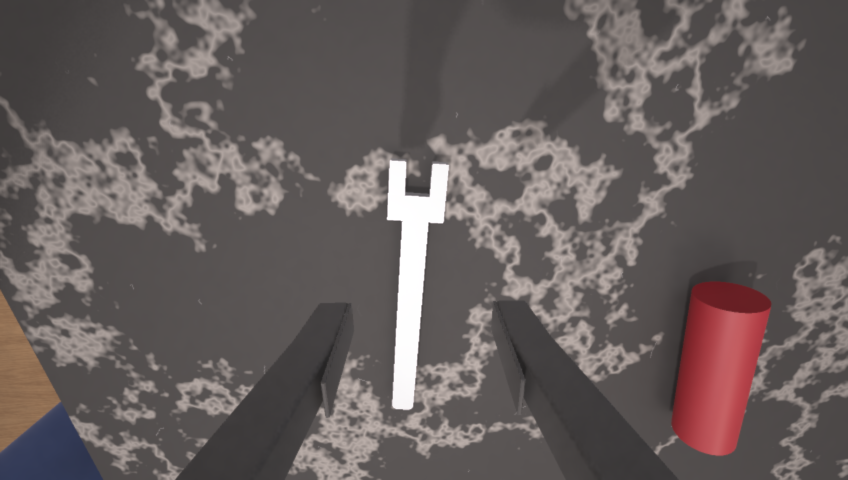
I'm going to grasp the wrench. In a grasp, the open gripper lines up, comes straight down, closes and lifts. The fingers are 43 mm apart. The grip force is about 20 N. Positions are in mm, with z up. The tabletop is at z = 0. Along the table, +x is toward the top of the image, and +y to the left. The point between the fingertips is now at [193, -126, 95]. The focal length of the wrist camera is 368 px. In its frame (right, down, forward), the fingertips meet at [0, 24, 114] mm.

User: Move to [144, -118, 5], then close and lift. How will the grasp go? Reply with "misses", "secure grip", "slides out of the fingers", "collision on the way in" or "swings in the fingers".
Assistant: secure grip
